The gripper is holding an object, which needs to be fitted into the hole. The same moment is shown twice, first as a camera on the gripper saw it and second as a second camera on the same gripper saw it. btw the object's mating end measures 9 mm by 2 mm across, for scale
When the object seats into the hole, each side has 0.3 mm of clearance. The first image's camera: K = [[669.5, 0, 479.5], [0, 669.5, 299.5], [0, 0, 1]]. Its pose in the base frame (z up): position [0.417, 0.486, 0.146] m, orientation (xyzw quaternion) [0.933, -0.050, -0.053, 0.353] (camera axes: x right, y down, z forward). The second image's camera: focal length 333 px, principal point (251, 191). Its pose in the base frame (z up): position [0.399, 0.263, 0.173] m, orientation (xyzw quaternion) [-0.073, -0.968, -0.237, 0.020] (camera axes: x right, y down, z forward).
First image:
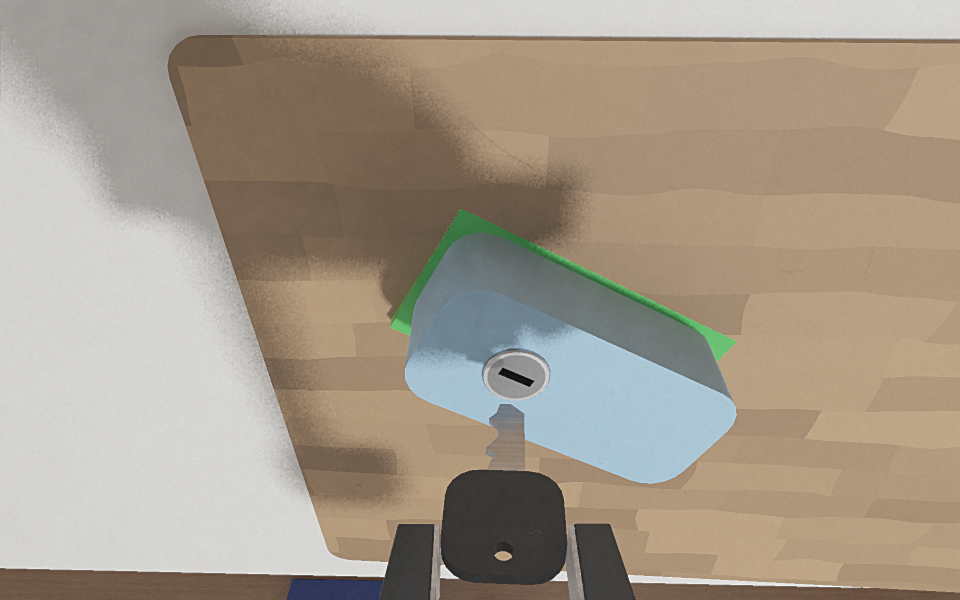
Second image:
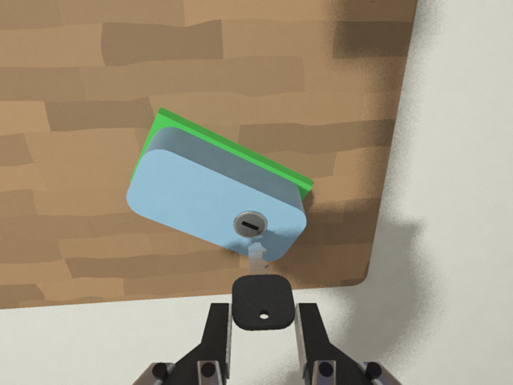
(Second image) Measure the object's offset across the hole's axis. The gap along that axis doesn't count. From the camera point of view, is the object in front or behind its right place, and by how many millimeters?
Behind, 1.6 mm

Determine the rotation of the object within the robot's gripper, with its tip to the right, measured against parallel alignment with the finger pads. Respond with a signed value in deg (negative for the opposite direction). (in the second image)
-3

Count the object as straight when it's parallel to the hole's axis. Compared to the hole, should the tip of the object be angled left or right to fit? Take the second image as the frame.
Right.

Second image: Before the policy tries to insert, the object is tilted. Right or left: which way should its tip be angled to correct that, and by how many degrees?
Right, 2 degrees

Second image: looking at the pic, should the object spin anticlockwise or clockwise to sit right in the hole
clockwise

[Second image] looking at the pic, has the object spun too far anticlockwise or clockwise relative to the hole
anticlockwise

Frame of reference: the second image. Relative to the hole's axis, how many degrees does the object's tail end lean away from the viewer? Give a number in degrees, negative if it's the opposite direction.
1
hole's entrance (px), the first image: (516, 377)
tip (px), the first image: (505, 407)
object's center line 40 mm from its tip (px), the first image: (503, 554)
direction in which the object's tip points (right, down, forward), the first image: [0.04, -0.58, 0.82]
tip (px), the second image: (257, 244)
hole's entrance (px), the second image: (250, 225)
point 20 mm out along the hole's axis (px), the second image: (251, 253)
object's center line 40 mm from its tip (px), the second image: (264, 315)
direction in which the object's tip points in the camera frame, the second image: [-0.05, -0.56, 0.83]
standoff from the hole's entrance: 12.2 mm
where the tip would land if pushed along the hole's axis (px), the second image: (256, 228)
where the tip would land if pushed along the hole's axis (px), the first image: (504, 372)
